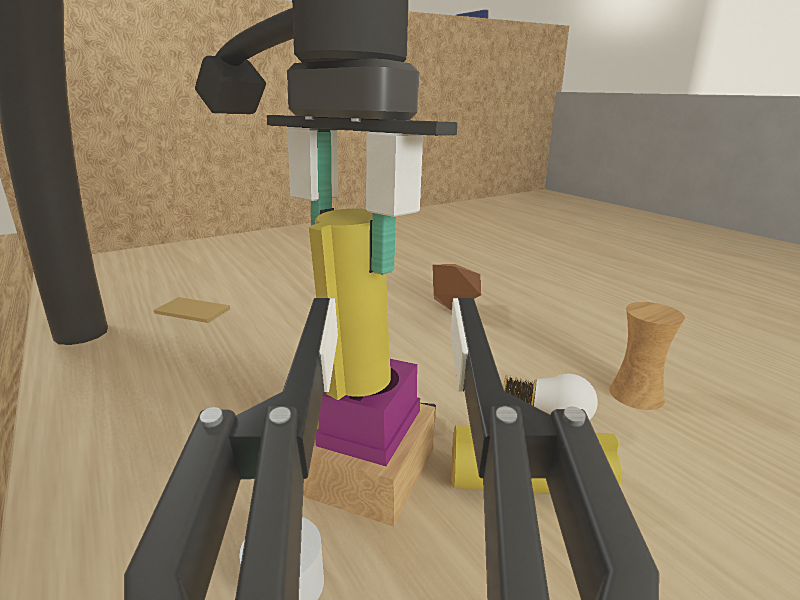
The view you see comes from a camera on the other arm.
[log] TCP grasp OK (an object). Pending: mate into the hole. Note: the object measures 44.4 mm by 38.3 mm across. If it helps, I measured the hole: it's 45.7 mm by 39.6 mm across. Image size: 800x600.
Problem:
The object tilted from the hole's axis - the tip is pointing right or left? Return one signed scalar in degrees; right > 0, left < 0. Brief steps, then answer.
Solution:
Tip at [361, 380]
50 mm back along its center line: [356, 310]
If it were straight, that would be at [358, 309]
The difference has a component of 2.8 px left
At about 1.66 px/mm, that's 2.8 / 1.66 = 1.7 mm
Its upper end leans asin(1.7 / 50) = 2° that way, so its tip points right
Answer: +2

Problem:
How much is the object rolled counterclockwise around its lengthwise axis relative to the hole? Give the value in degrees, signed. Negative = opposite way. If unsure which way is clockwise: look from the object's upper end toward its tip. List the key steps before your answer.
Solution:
Across its tip, its midline runs from [337, 395] to [382, 366]
Matched to the hole, that would run from [345, 398] to [374, 363]
So it's rolled about 18° clockwise
Answer: -18

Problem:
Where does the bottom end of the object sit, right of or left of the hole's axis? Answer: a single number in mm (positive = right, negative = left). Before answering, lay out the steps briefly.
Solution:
Tip at [361, 380], hole at [369, 378]
Gap along the axis ≈ 5.8 mm
Pushed straight in, it lands at [361, 387]
Its miss has a component of 8.6 px left
Scale that way ≈ 1.52 px/mm
Offset = 8.6 / 1.52 = 5.7 mm
Answer: -5.7

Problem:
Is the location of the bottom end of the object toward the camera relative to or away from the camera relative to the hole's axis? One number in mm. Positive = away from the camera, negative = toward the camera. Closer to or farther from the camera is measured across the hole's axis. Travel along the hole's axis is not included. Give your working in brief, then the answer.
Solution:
Tip at [361, 380], hole at [369, 378]
Gap along the axis ≈ 5.8 mm
Pushed straight in, it lands at [361, 387]
Its miss has a component of 9.0 px toward the camera
Scale that way ≈ 0.84 px/mm
Offset = 9.0 / 0.84 = 10.7 mm
Answer: -10.7
